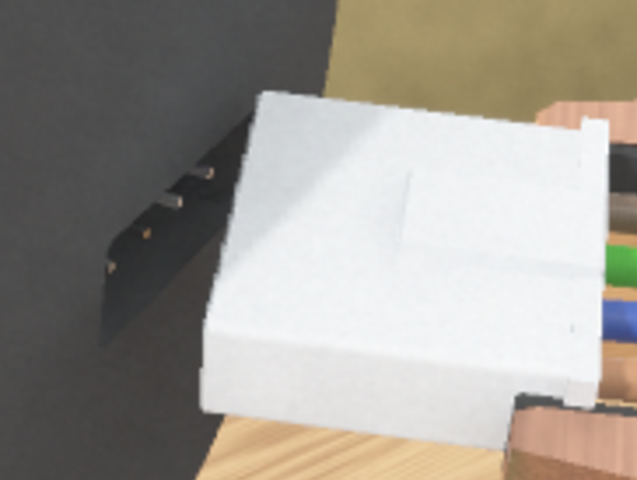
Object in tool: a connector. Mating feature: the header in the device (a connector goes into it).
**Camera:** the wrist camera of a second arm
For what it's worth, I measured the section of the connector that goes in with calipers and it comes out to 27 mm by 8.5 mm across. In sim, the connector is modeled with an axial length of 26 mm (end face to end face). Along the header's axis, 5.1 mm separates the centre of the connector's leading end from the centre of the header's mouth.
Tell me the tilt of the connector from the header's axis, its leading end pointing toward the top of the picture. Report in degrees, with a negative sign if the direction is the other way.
-9
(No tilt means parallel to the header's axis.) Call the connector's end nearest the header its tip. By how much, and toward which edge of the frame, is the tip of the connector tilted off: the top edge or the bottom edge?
9° toward the bottom edge
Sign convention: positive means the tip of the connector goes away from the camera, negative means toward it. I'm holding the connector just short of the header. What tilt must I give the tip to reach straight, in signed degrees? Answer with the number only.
12
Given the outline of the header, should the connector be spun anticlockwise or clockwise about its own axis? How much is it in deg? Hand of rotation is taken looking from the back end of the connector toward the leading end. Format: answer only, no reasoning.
13° clockwise
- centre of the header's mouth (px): [182, 223]
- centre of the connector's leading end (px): [230, 243]
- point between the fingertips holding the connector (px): [520, 295]
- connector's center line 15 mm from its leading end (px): [437, 270]
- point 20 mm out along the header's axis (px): [435, 299]
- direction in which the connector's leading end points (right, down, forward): [-0.99, -0.13, 0.04]
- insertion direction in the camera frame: [-0.93, -0.29, 0.24]
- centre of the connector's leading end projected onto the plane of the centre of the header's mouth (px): [166, 224]
